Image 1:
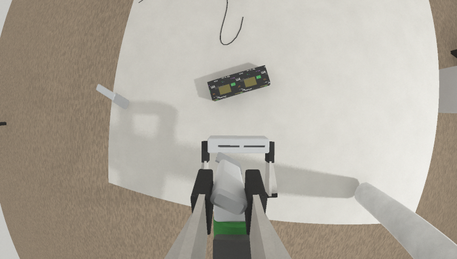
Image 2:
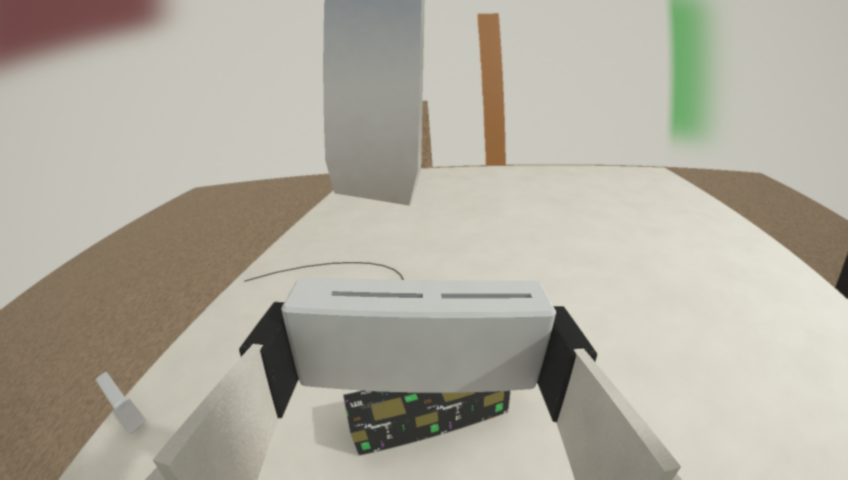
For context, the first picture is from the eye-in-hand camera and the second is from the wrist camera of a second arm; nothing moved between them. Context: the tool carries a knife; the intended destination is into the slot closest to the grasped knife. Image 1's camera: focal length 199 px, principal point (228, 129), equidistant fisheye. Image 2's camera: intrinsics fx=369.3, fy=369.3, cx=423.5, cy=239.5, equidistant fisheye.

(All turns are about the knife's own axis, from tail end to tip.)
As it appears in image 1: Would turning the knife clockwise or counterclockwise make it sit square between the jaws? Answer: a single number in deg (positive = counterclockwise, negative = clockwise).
27
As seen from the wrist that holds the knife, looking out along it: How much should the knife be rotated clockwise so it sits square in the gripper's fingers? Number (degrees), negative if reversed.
-27
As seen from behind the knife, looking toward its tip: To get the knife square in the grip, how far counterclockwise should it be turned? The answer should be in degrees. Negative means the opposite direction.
27
